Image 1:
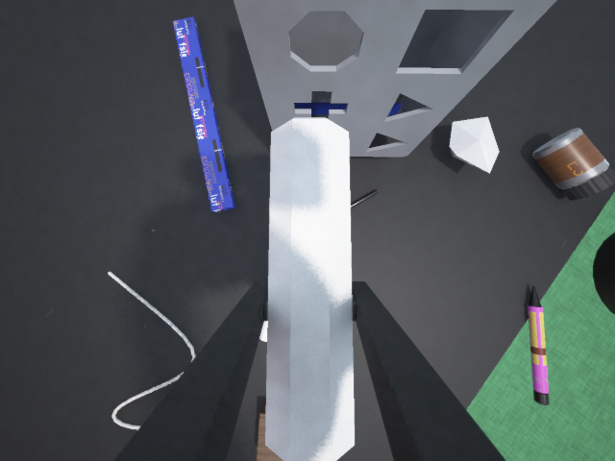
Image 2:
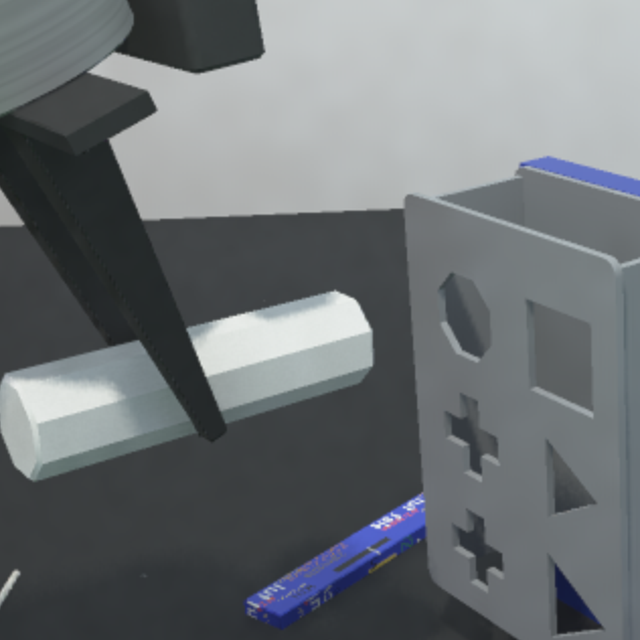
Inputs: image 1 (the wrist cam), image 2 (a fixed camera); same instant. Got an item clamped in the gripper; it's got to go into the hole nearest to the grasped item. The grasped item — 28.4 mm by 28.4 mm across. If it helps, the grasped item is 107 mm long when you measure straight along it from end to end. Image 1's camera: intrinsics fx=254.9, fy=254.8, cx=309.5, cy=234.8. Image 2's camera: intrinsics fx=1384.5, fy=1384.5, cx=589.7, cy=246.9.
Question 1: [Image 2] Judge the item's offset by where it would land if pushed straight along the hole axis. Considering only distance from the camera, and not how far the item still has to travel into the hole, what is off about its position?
It is too far from the camera

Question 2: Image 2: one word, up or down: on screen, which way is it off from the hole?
up

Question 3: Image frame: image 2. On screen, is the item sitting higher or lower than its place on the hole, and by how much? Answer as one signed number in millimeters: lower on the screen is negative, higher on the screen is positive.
+5.2 mm

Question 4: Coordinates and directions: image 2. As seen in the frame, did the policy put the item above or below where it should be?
Above
